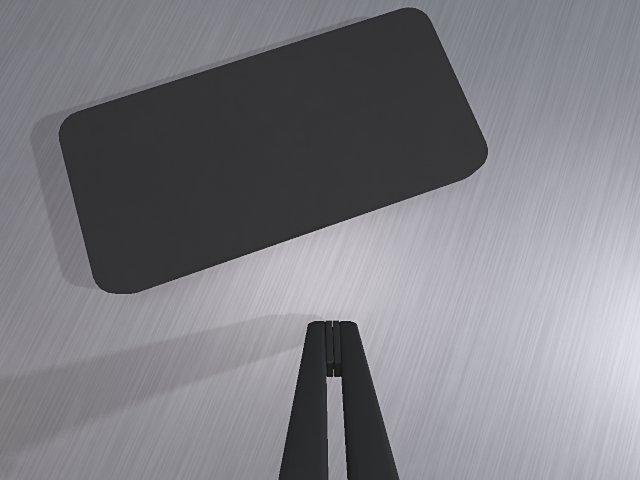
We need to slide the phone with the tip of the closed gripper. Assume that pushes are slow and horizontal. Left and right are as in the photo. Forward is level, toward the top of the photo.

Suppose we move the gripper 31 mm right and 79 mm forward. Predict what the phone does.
It slides, and turns counterclockwise by about 25° (seen from above).
